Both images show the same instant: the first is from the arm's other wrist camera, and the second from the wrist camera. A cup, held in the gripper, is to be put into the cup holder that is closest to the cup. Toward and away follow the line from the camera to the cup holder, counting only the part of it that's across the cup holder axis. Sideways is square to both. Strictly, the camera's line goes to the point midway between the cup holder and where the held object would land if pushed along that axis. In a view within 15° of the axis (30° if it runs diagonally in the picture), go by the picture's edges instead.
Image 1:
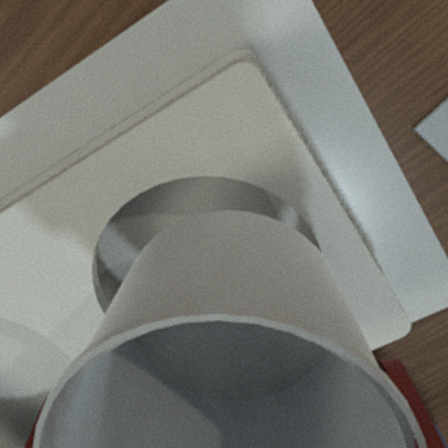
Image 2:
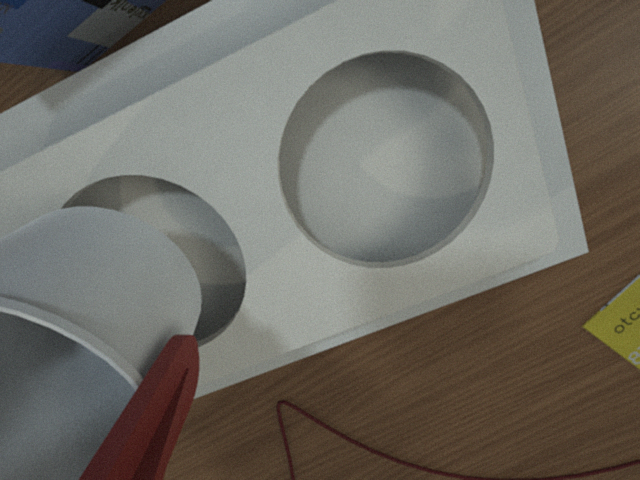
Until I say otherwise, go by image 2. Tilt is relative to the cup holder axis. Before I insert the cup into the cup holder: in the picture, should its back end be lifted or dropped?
Lifted
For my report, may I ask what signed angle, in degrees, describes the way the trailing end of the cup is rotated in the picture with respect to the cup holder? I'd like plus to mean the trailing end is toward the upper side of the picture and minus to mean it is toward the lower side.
-6.3°
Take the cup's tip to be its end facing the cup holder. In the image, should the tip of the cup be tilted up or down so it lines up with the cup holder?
down
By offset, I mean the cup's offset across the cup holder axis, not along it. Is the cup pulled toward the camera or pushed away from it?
pushed
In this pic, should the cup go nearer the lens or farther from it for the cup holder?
Nearer
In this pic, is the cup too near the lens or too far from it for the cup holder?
Too far
